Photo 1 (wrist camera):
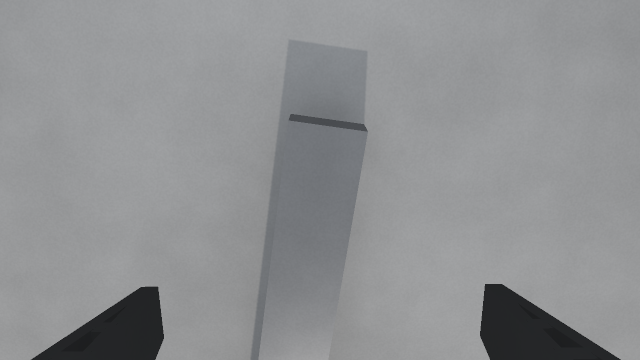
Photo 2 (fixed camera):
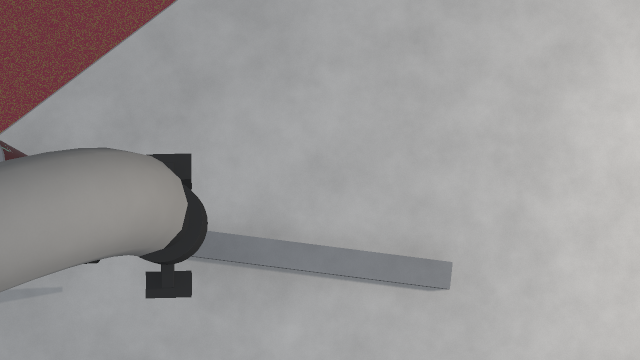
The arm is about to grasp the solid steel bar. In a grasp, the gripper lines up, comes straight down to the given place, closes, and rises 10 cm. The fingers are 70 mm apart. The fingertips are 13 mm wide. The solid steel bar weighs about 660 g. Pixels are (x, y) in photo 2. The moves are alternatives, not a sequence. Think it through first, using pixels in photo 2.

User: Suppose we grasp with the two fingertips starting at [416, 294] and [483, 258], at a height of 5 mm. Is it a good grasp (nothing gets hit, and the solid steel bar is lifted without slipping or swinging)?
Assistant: Way in: clear.
The fingers overlap it by 8 mm from their tips.
They meet a corner or a slope.
That's too steep for friction to hold.
Answer: No

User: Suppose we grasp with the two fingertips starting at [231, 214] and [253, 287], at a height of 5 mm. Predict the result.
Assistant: Way in: clear.
The fingers overlap it by 8 mm from their tips.
Width at the pads: 32 mm
Once gripped, the pads press on it about 25° from head-on.
Weight: about 660 g
Center of mass: [304, 257], 57 mm horizontally from the middle of where it's gripped
That's more twist than the pads can resist.
Answer: It swings in the fingers, since they grip too far from its center of mass.

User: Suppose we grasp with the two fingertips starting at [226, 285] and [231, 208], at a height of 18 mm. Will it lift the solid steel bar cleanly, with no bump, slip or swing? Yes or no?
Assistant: Way in: clear.
Between the pads: nothing. They close 5 mm short of it.
Answer: No
